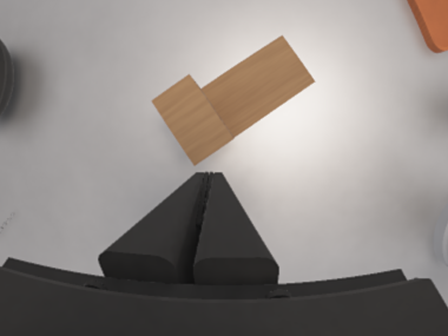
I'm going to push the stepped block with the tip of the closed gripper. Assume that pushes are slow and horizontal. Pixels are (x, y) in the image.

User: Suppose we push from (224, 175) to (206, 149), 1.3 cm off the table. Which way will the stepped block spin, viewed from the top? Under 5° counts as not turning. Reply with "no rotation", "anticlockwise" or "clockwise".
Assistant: clockwise
